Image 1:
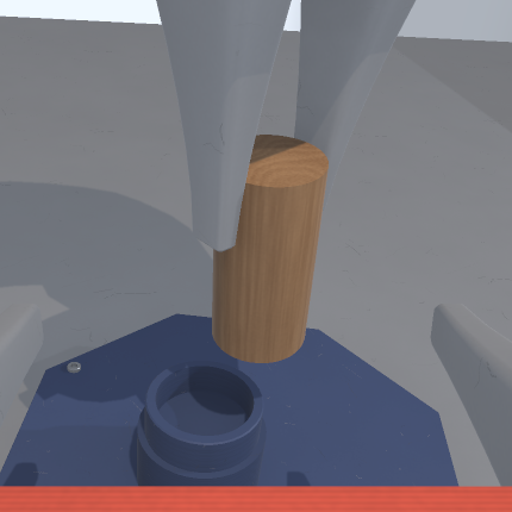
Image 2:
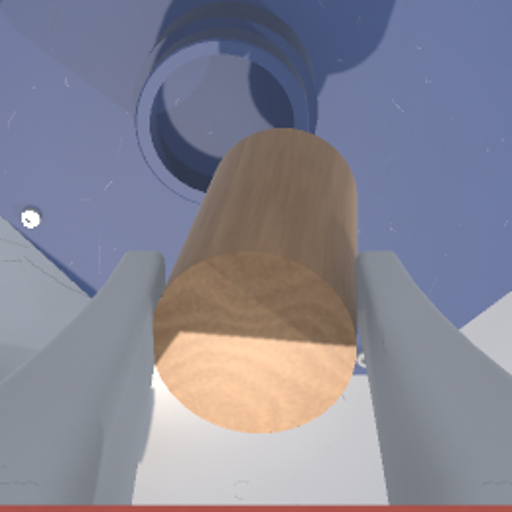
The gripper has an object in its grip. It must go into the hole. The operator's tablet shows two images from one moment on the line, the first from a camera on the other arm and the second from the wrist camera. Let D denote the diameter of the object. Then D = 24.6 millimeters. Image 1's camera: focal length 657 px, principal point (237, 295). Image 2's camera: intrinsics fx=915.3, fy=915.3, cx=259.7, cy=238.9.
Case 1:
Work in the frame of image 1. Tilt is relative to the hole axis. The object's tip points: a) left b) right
b

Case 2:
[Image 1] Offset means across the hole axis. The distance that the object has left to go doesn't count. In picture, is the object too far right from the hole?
Yes

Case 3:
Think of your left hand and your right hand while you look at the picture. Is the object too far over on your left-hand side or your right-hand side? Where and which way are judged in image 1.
It's too far over on the right-hand side.

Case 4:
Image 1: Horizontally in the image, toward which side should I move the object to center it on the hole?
The left.

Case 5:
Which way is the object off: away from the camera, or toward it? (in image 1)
away

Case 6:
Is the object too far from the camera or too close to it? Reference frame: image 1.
Too far from the camera, by 4.6 mm.

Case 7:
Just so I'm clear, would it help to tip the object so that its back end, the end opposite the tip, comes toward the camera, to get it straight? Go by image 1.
No

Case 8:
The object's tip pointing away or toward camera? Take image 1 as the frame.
away

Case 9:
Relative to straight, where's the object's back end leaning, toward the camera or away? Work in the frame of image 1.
It's leaning toward the camera.
